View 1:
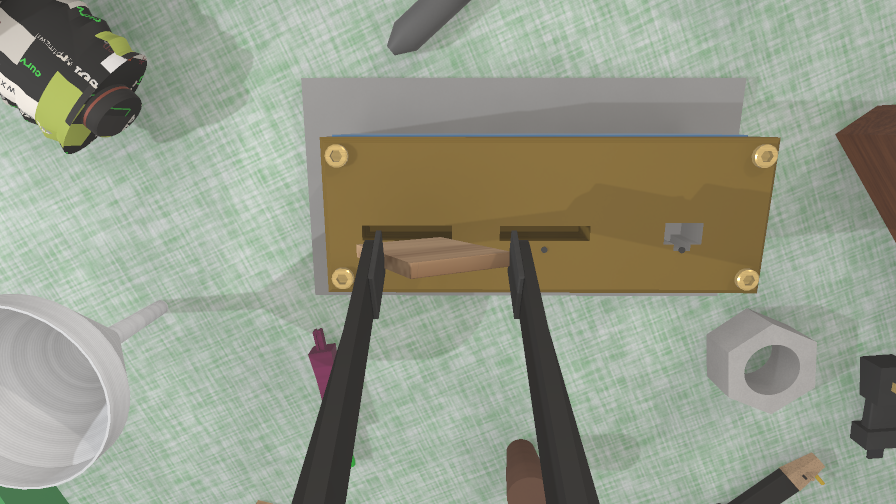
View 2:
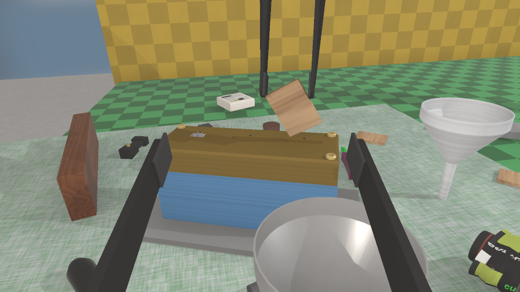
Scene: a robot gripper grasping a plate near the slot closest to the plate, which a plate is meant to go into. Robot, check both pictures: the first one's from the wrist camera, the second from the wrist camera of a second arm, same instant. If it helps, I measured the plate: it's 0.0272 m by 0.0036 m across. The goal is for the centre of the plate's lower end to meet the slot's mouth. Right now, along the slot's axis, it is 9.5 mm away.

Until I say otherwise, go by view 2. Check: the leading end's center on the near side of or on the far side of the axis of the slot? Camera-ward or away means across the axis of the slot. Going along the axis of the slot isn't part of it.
far side
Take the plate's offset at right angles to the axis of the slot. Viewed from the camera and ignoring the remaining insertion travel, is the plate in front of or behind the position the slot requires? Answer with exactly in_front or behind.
behind
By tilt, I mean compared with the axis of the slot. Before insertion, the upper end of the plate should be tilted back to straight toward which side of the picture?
Right
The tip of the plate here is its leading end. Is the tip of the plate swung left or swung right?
It's swung right.
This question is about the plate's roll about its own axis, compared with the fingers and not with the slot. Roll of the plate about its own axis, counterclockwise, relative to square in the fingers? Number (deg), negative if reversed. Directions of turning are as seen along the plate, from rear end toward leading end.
1.4
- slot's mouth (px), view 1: [407, 233]
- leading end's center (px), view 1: [400, 246]
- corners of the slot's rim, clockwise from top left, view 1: [361, 225], [452, 225], [452, 240], [362, 240]
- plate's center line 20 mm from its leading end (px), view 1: [430, 255]
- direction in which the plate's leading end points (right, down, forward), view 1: [-0.48, -0.12, 0.87]
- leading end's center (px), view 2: [305, 129]
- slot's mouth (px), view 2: [303, 141]
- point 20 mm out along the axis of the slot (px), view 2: [304, 116]
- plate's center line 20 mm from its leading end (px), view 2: [293, 107]
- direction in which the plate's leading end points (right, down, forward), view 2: [0.52, 0.78, 0.35]
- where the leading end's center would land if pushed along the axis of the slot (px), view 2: [305, 140]
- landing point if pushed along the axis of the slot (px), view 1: [403, 239]
